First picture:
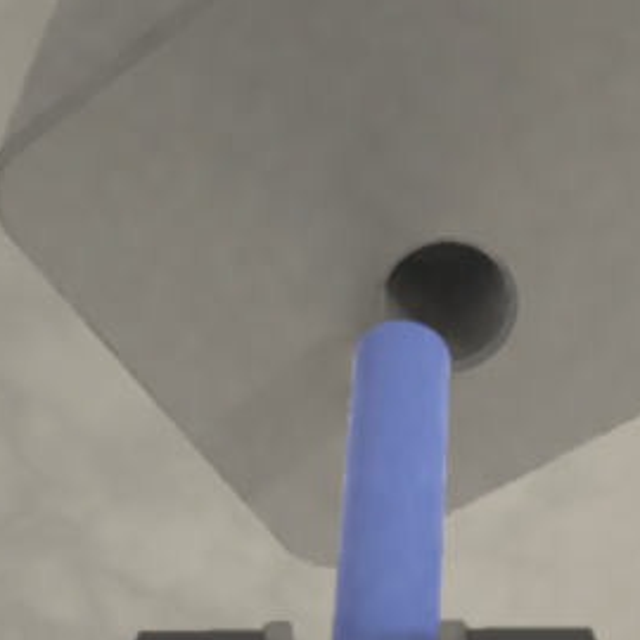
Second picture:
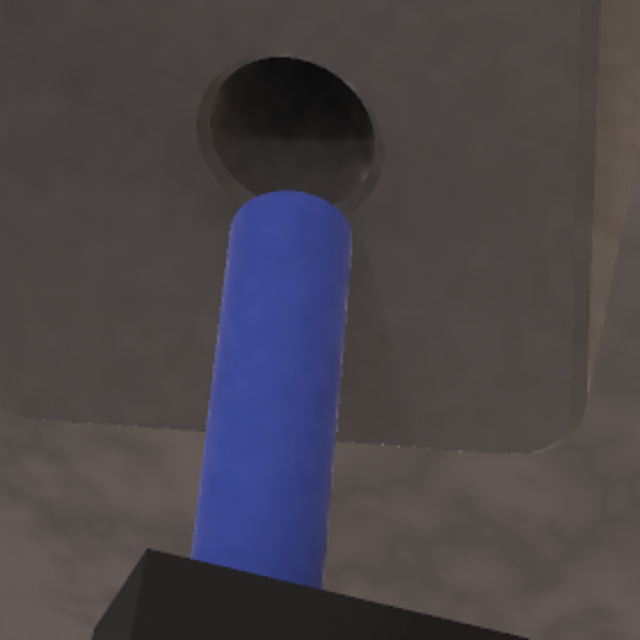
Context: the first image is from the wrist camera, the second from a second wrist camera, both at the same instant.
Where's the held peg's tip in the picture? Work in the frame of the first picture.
(401, 359)
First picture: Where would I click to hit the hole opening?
(445, 308)
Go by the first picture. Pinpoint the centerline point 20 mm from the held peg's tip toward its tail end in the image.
(388, 578)
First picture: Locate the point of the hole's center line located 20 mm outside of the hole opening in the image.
(459, 474)
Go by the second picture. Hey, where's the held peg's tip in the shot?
(291, 237)
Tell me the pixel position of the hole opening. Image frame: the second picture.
(289, 143)
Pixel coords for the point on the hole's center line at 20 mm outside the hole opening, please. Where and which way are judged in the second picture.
(194, 397)
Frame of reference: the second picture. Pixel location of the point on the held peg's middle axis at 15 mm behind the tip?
(268, 459)
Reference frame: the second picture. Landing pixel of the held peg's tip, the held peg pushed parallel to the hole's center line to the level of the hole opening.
(302, 205)
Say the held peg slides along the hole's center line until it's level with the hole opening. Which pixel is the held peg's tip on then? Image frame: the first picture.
(400, 339)
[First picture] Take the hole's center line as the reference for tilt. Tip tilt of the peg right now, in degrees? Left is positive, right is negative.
-5°
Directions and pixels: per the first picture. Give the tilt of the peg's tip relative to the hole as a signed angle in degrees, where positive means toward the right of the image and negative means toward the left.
+5°
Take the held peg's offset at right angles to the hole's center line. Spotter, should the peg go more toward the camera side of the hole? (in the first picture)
Yes
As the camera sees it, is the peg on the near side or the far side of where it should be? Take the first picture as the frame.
the far side
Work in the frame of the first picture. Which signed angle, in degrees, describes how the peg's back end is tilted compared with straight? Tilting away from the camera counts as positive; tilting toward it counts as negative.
+11°
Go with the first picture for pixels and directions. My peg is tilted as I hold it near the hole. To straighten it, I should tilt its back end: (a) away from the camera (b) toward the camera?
b
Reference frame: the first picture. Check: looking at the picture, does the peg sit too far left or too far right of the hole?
Too far left
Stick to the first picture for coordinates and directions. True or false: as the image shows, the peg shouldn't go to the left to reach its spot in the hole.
True
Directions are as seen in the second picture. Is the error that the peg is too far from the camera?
Yes
